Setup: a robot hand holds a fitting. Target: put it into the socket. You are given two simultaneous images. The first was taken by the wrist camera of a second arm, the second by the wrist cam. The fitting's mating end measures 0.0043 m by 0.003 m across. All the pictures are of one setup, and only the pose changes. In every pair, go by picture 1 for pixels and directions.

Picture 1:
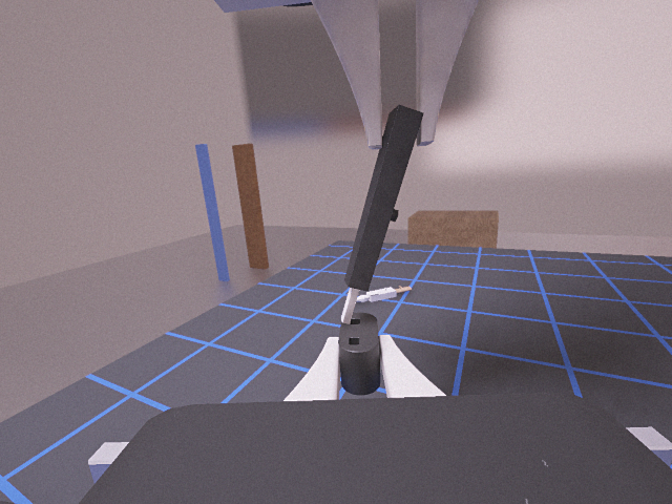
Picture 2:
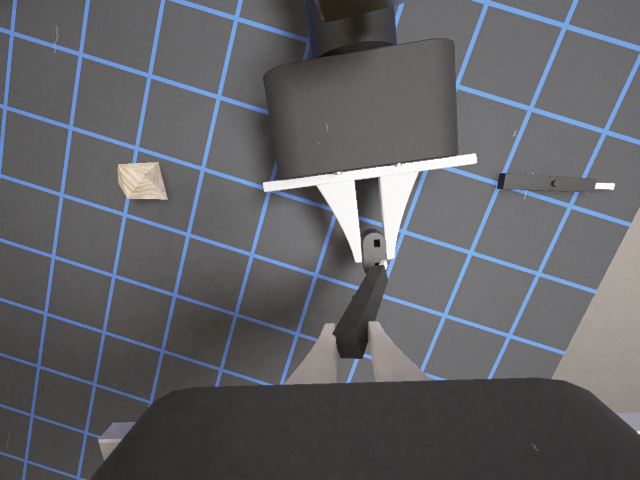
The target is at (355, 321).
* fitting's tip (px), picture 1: (345, 321)

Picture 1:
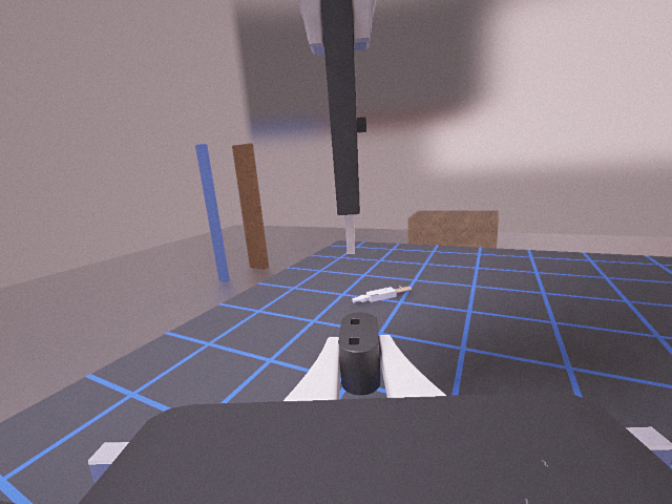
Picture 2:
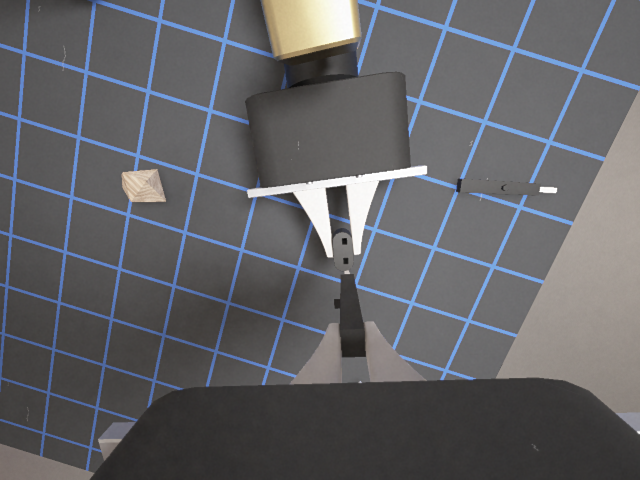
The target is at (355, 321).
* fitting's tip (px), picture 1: (351, 252)

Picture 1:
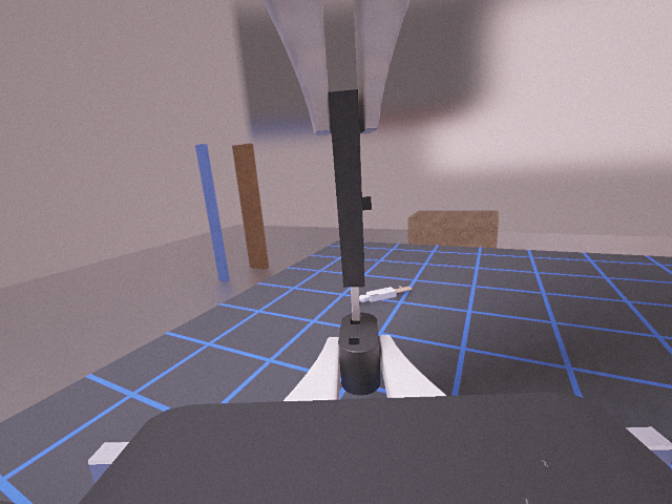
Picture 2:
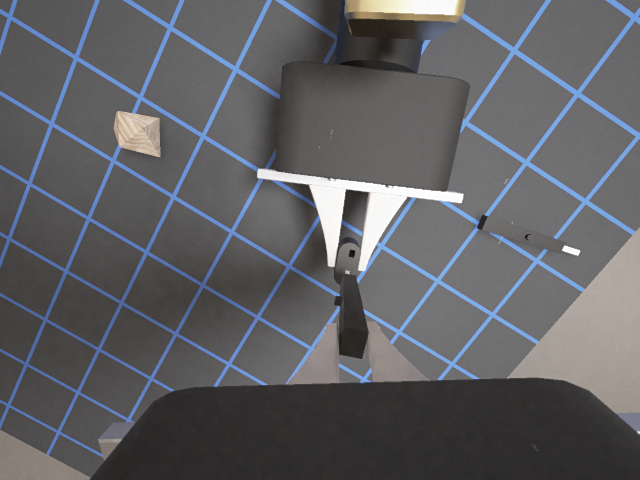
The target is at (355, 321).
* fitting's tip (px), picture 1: (356, 318)

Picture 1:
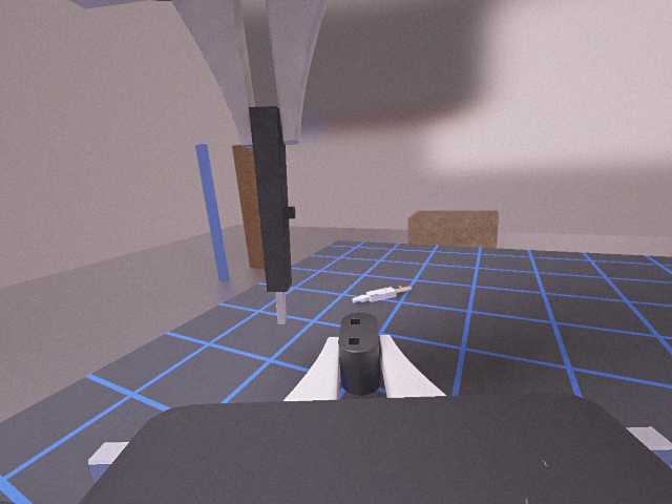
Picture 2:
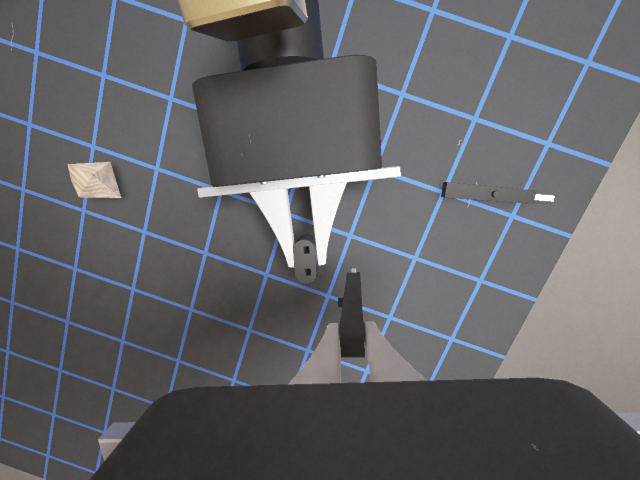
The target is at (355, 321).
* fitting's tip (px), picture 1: (282, 321)

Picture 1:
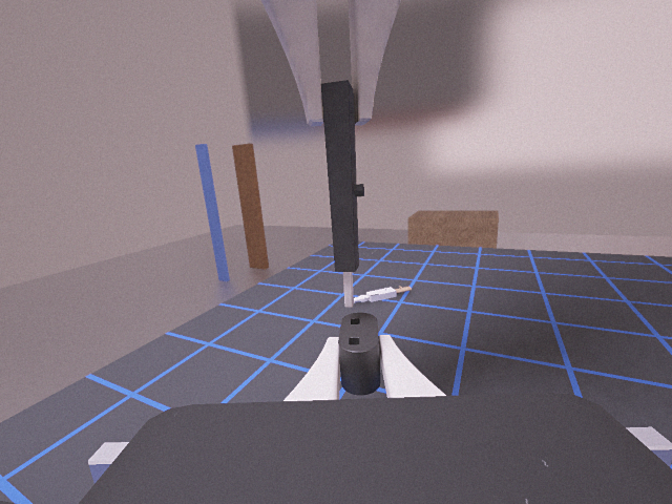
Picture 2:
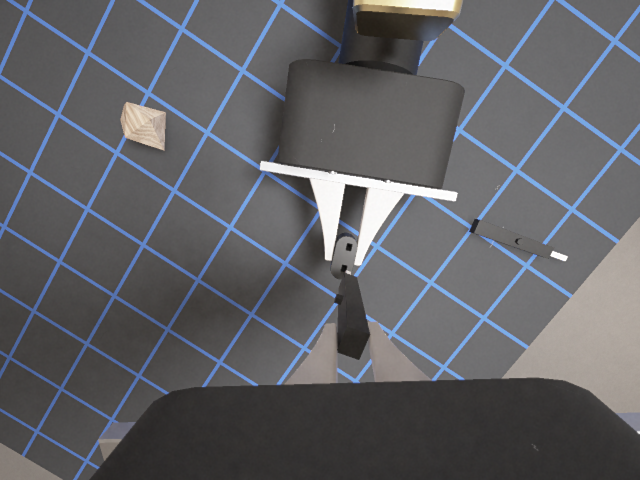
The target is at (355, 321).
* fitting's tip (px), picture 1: (349, 305)

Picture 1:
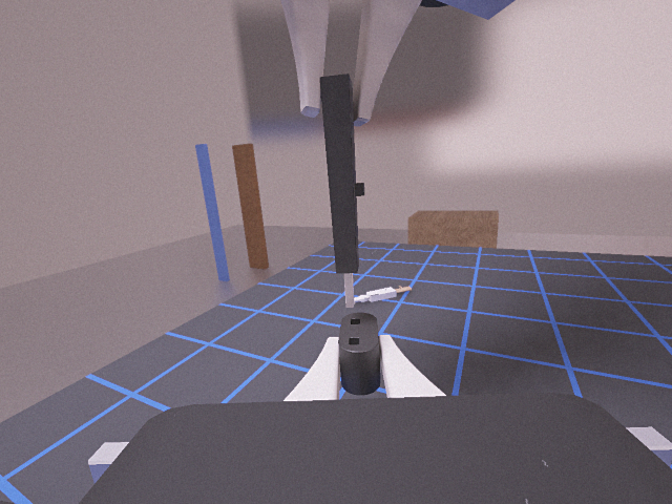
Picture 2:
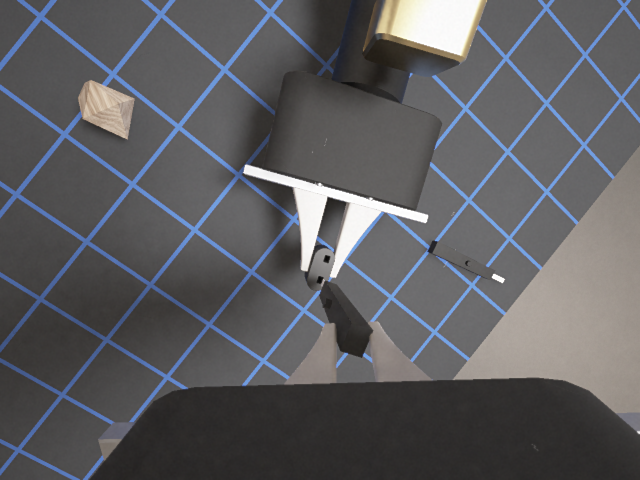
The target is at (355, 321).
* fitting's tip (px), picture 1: (350, 305)
